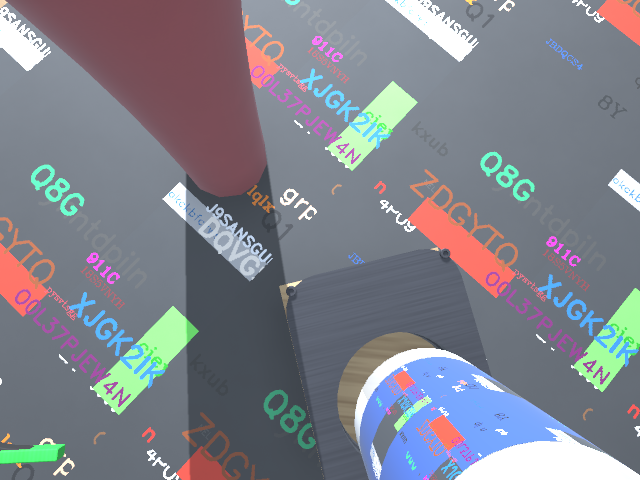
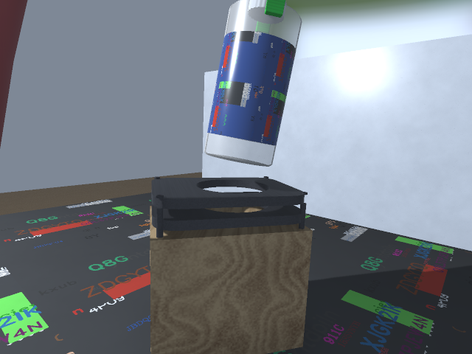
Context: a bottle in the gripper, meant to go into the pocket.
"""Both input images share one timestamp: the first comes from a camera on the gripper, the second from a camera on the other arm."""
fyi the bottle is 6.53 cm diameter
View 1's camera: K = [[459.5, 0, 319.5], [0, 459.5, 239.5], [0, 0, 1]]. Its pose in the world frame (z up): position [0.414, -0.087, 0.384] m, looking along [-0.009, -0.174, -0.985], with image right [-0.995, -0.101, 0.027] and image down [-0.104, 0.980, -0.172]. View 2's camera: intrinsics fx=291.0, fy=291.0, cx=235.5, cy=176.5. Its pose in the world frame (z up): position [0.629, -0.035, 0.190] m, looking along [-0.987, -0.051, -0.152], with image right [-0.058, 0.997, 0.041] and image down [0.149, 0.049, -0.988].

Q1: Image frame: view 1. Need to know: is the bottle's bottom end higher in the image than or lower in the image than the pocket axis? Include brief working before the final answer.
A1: Leading end at [424, 418], pocket at [404, 400]
Gap along the axis ≈ 24.0 mm
Pushed straight in, it lands at [412, 408]
Its miss has a component of 7.9 px down in the image
Scale that way ≈ 2.05 px/mm
Offset = 7.9 / 2.05 = 3.9 mm
=> Lower

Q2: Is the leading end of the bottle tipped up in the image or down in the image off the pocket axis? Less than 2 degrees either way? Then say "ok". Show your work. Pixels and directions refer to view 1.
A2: Leading end at [424, 418]
50 mm back along its center line: [463, 470]
If it were straight, that would be at [460, 448]
The difference has a component of 22.8 px down in the image
At about 3.05 px/mm, that's 22.8 / 3.05 = 7.5 mm
Its rear end leans asin(7.5 / 50) = 9° that way, so its leading end points up in the image
=> Up

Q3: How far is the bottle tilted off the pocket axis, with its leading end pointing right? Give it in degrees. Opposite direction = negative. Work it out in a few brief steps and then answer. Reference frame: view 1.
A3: Leading end at [424, 418]
50 mm back along its center line: [463, 470]
If it were straight, that would be at [460, 448]
The difference has a component of 2.7 px right
At about 2.83 px/mm, that's 2.7 / 2.83 = 1.0 mm
Its rear end leans asin(1.0 / 50) = 1° that way, so its leading end points left
=> -1
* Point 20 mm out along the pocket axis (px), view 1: [413, 408]
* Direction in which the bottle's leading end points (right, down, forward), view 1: [-0.05, 0.02, 1.00]
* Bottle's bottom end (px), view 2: [237, 159]
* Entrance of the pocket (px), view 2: [232, 185]
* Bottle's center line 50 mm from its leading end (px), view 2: [248, 106]
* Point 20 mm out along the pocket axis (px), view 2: [233, 164]
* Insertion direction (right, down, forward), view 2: [-0.04, 0.99, 0.15]
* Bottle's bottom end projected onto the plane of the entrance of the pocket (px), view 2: [236, 184]

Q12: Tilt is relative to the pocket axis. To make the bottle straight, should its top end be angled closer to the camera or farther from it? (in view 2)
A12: It should be angled closer to the camera.

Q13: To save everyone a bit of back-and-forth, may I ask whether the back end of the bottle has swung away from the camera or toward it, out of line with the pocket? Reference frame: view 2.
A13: Away

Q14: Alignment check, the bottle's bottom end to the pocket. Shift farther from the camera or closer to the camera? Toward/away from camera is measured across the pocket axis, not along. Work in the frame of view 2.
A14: Closer

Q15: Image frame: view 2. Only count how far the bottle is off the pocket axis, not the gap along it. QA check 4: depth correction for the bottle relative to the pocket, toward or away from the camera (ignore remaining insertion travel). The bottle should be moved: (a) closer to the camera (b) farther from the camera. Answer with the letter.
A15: a
